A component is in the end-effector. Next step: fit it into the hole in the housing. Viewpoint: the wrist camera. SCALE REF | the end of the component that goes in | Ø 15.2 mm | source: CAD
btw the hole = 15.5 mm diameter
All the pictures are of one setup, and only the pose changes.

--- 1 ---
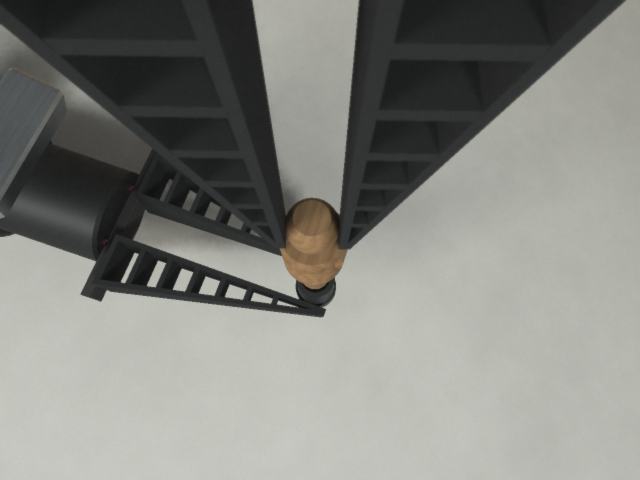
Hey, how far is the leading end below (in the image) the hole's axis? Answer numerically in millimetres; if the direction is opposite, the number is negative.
0.0
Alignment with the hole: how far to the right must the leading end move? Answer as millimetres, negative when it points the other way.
0.1
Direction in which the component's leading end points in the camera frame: [0.00, 0.30, 0.95]

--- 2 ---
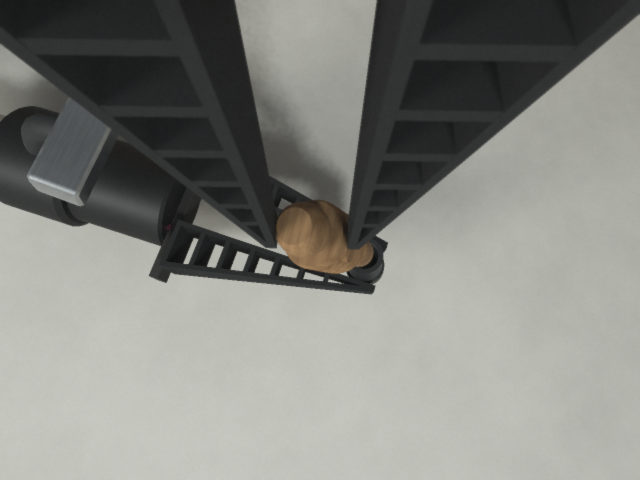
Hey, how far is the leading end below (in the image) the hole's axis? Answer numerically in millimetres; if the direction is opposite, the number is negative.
3.2
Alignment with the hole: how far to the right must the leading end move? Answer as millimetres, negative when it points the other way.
2.8
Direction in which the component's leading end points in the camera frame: [0.34, 0.13, 0.93]

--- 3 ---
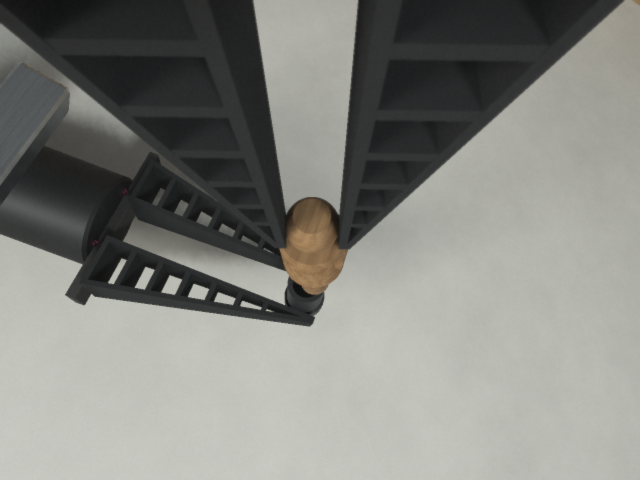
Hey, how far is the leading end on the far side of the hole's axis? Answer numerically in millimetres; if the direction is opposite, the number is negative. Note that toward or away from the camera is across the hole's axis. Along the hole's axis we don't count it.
-1.3
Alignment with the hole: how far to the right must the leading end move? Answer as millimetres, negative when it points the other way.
-4.2
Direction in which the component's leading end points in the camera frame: [0.00, 0.34, 0.94]

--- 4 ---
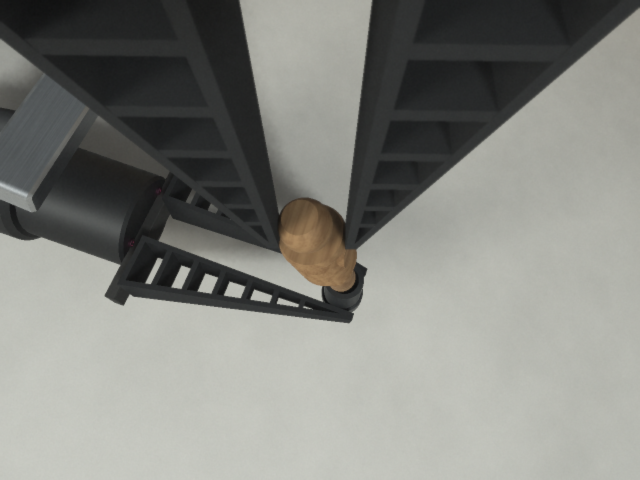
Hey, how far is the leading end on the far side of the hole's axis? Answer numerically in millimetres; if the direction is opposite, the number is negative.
-0.5
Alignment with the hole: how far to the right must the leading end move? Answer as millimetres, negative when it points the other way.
1.6
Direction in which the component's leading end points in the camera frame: [0.21, 0.31, 0.93]

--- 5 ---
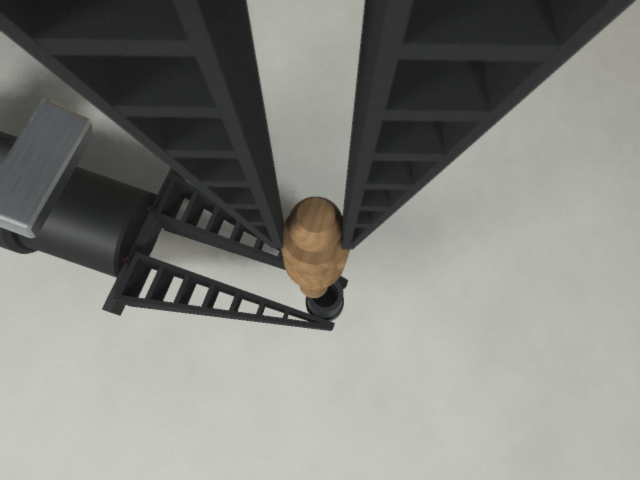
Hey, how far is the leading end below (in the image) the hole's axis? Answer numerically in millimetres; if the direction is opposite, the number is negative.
-0.4
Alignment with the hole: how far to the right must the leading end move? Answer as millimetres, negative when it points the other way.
6.2
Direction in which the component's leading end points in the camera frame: [-0.02, 0.36, 0.93]

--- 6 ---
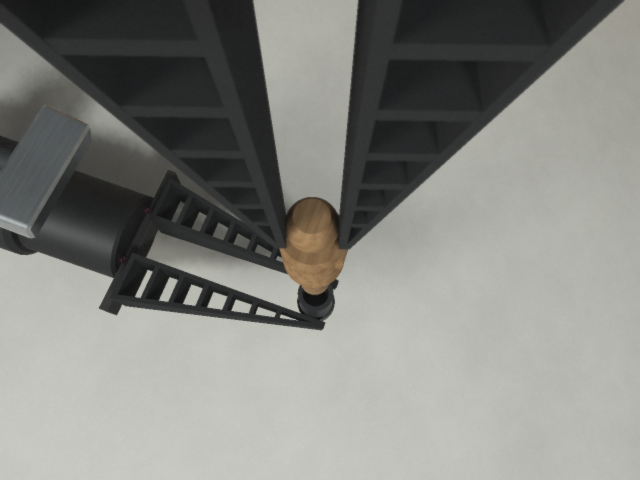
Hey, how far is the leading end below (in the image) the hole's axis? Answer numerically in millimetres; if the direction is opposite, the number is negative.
0.0
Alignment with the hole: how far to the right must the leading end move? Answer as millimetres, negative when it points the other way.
0.0
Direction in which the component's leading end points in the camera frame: [0.00, 0.34, 0.94]

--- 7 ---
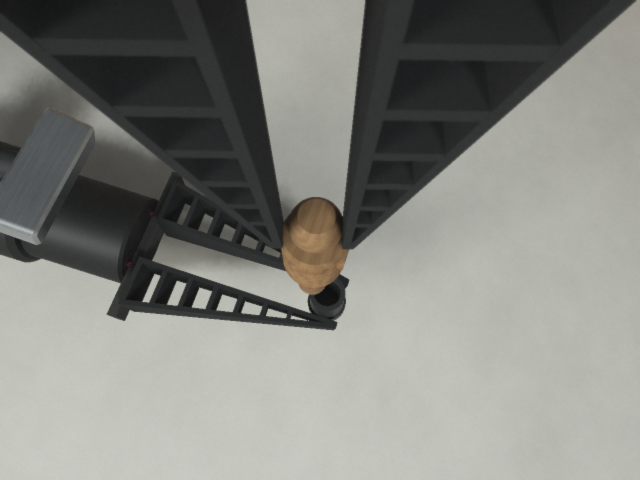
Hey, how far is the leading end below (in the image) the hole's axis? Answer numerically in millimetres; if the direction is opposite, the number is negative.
-0.7
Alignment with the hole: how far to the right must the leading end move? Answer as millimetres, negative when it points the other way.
8.4
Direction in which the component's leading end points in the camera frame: [-0.03, 0.34, 0.94]

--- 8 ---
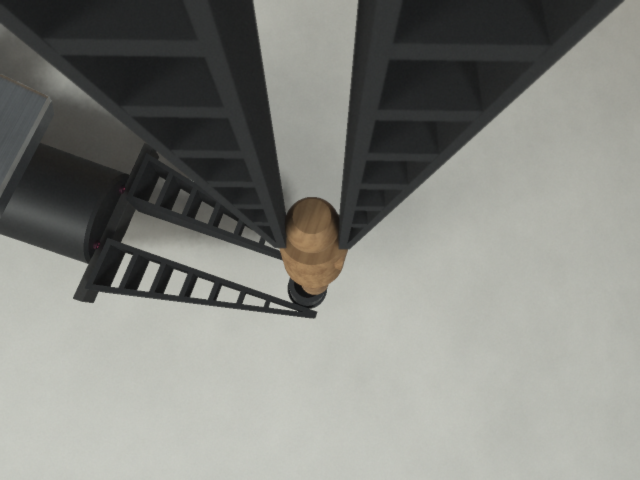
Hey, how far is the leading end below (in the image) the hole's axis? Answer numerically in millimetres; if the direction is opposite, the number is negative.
0.2
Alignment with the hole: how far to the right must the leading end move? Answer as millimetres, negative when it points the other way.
-3.6
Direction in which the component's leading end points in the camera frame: [0.00, 0.34, 0.94]
